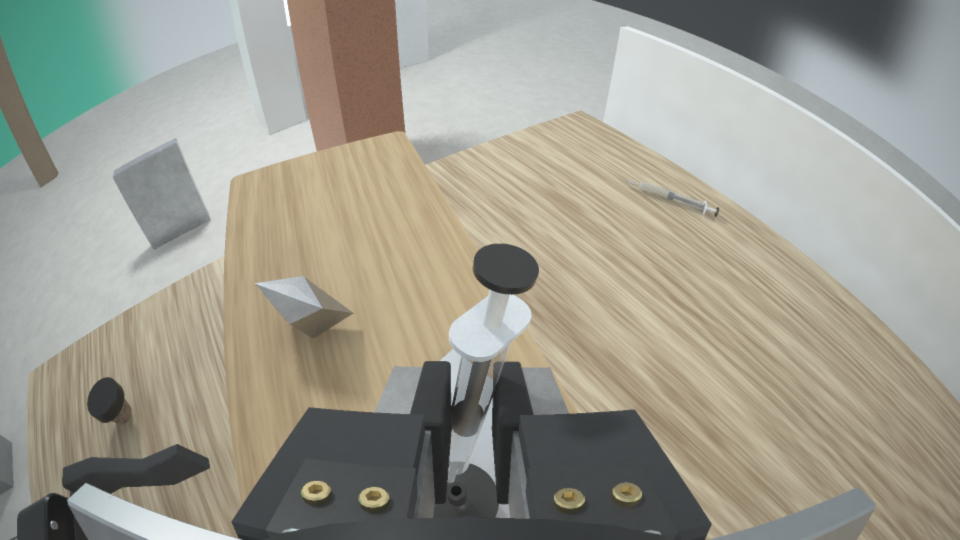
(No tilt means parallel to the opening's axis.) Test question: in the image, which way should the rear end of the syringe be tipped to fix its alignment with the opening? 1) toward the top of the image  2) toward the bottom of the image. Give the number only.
2
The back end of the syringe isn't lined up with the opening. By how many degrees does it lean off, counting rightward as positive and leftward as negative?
+7°
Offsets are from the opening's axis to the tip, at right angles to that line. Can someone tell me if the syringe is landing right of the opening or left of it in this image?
It's landing left of it.
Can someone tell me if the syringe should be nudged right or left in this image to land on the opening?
It should be nudged right.
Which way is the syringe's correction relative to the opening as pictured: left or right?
Right
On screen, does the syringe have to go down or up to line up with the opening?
Up
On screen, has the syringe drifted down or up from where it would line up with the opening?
Down
